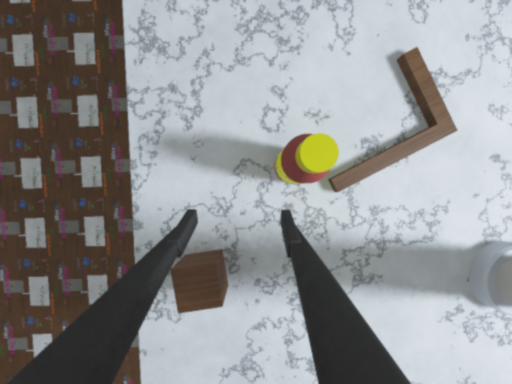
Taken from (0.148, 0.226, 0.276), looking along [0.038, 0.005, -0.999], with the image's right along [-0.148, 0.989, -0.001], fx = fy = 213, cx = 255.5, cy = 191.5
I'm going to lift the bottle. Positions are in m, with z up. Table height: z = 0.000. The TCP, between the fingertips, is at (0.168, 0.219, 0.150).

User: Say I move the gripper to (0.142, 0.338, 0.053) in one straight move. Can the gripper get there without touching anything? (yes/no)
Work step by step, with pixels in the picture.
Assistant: Path of the gripper's tip: (239, 216) to (362, 194)
Height above the table: 0.150 m to 0.053 m
Nothing is in the way.
Answer: yes
